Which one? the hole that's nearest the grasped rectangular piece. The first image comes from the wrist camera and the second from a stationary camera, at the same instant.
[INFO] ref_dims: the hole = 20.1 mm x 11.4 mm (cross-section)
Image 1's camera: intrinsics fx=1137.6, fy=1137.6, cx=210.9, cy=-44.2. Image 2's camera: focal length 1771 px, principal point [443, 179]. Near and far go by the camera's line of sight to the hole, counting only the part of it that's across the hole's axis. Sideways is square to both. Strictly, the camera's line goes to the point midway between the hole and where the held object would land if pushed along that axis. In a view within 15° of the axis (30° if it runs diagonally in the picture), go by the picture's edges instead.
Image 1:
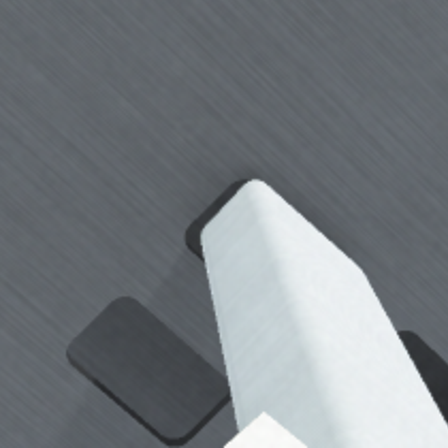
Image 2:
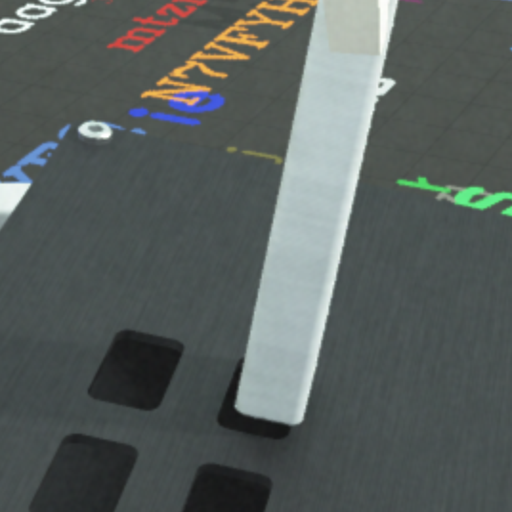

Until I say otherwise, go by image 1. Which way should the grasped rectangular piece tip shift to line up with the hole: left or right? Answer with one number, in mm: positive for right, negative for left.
-1.7

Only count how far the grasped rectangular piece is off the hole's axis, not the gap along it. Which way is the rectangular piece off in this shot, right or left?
It's off to the right.

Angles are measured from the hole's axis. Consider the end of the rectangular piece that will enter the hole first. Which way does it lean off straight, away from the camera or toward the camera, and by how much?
Away from the camera, 4°

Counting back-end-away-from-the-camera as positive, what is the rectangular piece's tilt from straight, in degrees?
-4 degrees

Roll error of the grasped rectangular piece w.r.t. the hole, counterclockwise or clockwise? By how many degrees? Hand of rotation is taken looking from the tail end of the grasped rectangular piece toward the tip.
2° counterclockwise

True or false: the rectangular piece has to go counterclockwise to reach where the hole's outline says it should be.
False.

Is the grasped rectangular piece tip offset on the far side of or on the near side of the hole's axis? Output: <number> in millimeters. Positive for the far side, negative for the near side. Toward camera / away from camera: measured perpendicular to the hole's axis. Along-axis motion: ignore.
-0.6
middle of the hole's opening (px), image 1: [267, 258]
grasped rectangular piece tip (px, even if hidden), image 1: [282, 256]
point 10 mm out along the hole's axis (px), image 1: [282, 296]
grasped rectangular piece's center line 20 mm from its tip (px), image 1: [309, 328]
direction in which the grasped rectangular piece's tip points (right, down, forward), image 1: [-0.08, -0.11, 0.99]
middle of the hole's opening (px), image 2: [262, 396]
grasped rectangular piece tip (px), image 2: [275, 389]
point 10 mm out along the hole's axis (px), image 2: [271, 344]
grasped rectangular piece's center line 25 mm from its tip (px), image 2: [305, 250]
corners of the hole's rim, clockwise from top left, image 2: [240, 354], [309, 369], [286, 442], [213, 425]
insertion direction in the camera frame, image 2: [-0.19, 0.86, 0.47]
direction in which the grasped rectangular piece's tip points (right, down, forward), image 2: [-0.22, 0.89, 0.40]
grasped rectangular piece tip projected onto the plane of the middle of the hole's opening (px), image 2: [273, 399]
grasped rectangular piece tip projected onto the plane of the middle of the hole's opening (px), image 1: [279, 249]
